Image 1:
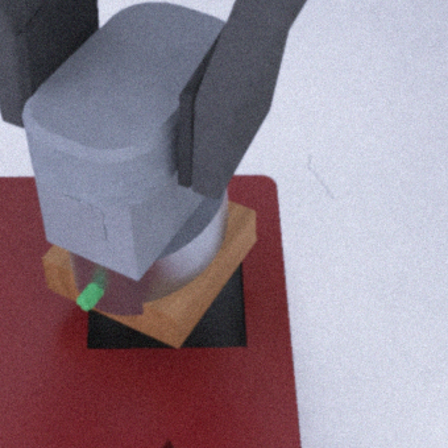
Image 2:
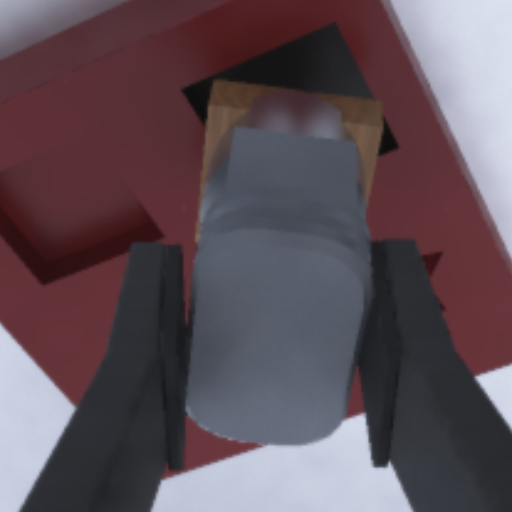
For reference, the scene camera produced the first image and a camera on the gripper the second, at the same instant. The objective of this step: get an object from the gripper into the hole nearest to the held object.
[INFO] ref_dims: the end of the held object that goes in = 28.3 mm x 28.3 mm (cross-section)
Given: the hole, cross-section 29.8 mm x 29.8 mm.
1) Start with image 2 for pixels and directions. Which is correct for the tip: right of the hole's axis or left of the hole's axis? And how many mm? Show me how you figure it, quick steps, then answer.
Tip at [287, 155], hole at [292, 119]
Gap along the axis ≈ 7.0 mm
Pushed straight in, it lands at [285, 132]
Its miss has a component of 8.5 px left
Scale that way ≈ 5.54 px/mm
Offset = 8.5 / 5.54 = 1.5 mm
So: Left, 1.5 mm
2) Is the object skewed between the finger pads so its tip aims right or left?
Right
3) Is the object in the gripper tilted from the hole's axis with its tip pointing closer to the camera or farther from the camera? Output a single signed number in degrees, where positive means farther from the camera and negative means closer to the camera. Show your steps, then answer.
Tip at [287, 155]
30 mm back along its center line: [278, 263]
If it were straight, that would be at [298, 273]
The difference has a component of 10.0 px closer to the camera
At about 4.85 px/mm, that's 10.0 / 4.85 = 2.1 mm
Its rear end leans asin(2.1 / 30) = 4° that way, so its tip points farther from the camera
So: 4
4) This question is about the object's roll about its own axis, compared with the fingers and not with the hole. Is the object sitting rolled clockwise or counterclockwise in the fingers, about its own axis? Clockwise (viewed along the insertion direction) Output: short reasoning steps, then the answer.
Across its tip, its midline runs from [211, 145] to [363, 165]
Square in the fingers, that would run from [211, 152] to [364, 158]
So it's rolled about 6° clockwise
So: Clockwise
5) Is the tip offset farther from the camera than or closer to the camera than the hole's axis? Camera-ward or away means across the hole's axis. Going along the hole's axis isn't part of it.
Farther
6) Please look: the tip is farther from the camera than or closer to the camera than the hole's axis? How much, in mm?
Farther, 2.8 mm
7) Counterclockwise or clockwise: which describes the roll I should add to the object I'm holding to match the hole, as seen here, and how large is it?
Counterclockwise, 32°.
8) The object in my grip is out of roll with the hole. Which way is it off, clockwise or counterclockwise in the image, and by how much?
Clockwise, by 32°.
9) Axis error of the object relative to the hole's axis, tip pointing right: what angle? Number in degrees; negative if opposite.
5
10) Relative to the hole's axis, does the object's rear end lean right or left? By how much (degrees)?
Left, 5 degrees
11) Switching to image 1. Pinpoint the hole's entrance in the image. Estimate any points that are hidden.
[166, 281]
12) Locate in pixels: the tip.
[154, 269]
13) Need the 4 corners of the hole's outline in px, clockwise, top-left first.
[92, 220], [239, 219], [247, 347], [86, 349]
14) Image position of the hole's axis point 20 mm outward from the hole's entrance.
[166, 218]
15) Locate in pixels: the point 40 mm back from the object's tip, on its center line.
[137, 111]
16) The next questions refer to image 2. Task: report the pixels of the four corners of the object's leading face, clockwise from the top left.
[218, 79], [376, 100], [351, 226], [205, 206]
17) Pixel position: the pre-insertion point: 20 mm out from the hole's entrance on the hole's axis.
[299, 188]
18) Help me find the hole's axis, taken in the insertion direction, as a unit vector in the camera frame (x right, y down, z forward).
[-0.01, -0.58, 0.82]
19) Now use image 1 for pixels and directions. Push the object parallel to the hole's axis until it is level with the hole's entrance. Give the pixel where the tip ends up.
[154, 290]
